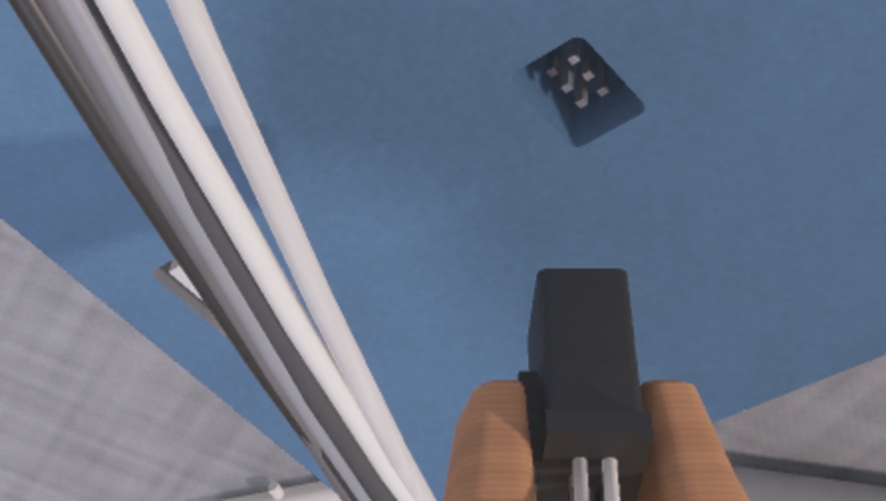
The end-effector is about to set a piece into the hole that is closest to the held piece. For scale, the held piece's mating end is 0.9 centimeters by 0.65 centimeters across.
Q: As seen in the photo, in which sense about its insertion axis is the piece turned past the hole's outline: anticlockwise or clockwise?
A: clockwise

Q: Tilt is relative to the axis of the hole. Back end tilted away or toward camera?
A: away

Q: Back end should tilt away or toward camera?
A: toward

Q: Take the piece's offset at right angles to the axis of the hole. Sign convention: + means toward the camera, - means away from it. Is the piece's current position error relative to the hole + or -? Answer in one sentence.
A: The error is -.

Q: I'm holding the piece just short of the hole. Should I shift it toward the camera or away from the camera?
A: I should shift it toward the camera.

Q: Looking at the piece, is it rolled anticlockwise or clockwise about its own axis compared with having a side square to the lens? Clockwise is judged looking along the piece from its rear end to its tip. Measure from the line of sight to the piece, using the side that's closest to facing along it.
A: Clockwise

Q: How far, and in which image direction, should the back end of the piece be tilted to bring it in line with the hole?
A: 5° to the left

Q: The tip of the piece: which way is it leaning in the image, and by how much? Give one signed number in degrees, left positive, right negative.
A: 5°

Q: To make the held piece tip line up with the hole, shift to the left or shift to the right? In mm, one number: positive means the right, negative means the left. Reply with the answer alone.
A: -0.2

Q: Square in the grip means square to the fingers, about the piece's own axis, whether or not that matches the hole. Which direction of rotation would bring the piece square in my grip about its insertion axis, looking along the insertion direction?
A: Clockwise

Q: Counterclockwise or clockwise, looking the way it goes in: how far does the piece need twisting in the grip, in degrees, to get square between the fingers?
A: clockwise, 8 degrees

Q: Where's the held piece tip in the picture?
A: [575, 305]

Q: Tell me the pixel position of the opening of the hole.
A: [577, 93]

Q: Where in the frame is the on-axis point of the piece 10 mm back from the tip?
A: [584, 409]

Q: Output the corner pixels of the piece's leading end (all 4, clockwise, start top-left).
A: [537, 265], [628, 265], [611, 342], [526, 341]

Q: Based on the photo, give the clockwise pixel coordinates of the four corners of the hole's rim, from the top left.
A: [505, 77], [580, 33], [649, 109], [574, 150]

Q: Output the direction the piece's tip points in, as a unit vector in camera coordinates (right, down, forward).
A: [0.12, -0.80, 0.59]

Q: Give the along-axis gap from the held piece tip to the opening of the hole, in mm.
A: 18.0

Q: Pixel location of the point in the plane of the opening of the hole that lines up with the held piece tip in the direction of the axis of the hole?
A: [578, 152]

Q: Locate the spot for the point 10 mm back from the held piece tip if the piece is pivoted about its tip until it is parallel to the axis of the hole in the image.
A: [573, 402]
